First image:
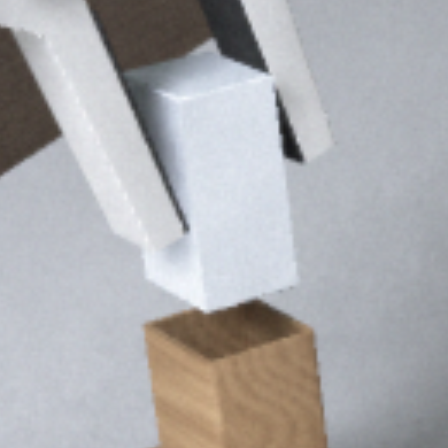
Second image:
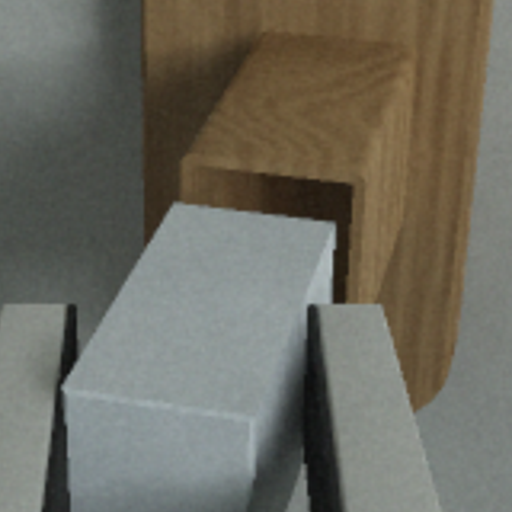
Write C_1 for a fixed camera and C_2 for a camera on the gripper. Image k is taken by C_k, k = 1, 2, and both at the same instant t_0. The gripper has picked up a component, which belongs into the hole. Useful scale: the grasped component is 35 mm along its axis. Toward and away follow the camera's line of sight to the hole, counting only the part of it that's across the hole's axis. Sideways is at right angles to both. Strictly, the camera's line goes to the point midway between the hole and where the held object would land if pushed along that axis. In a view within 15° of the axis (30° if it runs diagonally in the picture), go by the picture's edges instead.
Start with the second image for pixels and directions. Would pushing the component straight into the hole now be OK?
Yes. It's lined up and straight, so push it straight in.

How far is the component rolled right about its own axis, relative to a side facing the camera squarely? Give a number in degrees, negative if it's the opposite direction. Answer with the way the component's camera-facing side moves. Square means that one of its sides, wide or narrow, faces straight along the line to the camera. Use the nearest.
-20
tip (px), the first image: (222, 283)
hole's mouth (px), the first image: (227, 327)
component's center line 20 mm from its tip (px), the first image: (206, 164)
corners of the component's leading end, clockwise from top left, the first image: (147, 280), (235, 253), (298, 286), (207, 314)
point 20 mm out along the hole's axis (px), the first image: (212, 210)
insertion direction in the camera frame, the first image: [0.08, 0.95, 0.30]
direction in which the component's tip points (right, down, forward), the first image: [0.08, 0.95, 0.30]
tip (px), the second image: (252, 302)
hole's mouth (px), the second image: (268, 266)
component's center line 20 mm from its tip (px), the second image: (202, 409)
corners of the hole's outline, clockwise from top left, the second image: (192, 164), (353, 183), (342, 364), (191, 342)
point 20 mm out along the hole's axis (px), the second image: (223, 365)
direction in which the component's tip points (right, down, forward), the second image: [0.26, -0.52, 0.82]
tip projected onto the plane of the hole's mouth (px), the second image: (268, 267)
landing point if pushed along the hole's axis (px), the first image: (227, 327)
